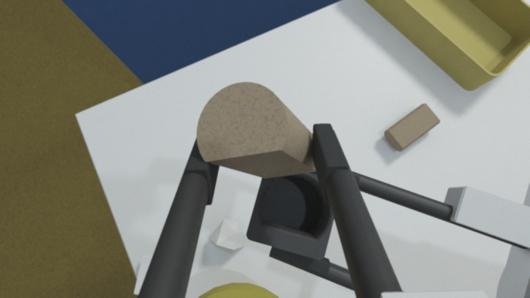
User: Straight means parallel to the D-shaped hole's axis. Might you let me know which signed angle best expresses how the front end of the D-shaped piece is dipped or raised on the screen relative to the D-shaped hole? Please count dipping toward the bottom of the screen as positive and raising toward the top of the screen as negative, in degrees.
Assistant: +4.2°
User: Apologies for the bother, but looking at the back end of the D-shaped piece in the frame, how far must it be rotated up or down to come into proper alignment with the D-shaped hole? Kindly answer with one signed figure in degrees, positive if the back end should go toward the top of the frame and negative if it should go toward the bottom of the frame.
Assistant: -4.2°
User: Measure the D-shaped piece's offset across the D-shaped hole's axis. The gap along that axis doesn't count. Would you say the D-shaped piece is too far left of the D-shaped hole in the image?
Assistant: Yes
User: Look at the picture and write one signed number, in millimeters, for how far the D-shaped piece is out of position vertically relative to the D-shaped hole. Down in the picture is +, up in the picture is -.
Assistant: -25.9 mm
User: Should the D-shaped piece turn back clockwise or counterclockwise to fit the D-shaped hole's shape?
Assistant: clockwise
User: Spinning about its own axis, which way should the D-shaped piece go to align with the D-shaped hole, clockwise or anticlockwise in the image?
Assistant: It should go clockwise.
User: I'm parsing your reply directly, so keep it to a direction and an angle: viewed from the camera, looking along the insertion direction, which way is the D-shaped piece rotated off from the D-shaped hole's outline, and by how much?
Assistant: counterclockwise 21.7°
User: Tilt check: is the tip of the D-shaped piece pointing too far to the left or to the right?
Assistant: right
